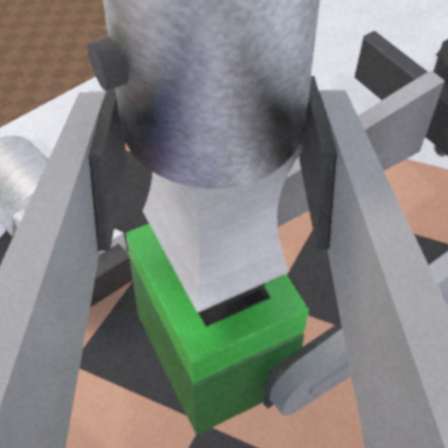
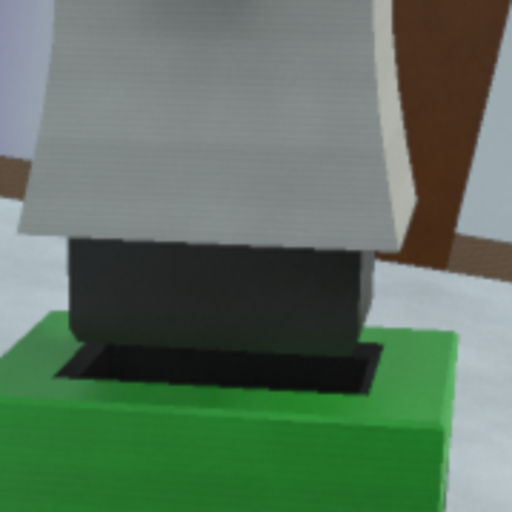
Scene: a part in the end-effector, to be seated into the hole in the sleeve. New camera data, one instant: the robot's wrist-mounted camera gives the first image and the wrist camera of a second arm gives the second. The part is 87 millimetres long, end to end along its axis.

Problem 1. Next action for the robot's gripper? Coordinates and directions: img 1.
It's lined up and straight, so slide it straight in.

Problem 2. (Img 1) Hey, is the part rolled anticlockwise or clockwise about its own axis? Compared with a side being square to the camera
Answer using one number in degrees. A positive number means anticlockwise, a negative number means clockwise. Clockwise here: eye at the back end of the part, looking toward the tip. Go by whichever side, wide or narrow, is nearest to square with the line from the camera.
+26.0

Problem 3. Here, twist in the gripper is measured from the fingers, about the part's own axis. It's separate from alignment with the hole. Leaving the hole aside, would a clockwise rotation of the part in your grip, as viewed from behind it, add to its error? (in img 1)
No
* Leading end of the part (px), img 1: (213, 263)
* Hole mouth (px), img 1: (213, 269)
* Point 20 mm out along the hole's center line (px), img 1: (213, 214)
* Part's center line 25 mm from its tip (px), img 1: (213, 191)
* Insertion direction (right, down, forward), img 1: [0.01, 0.67, 0.74]
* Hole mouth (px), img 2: (224, 360)
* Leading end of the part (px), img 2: (225, 329)
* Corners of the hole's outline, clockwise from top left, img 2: (107, 331), (371, 345), (356, 391), (68, 375)
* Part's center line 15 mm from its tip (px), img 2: (228, 123)
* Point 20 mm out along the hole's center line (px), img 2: (229, 84)
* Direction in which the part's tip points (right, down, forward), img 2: [-0.01, 0.90, 0.44]
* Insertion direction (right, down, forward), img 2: [-0.01, 0.90, 0.44]
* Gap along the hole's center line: 2.4 mm
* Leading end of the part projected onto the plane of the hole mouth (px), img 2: (225, 359)
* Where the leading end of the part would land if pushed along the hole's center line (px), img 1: (213, 269)
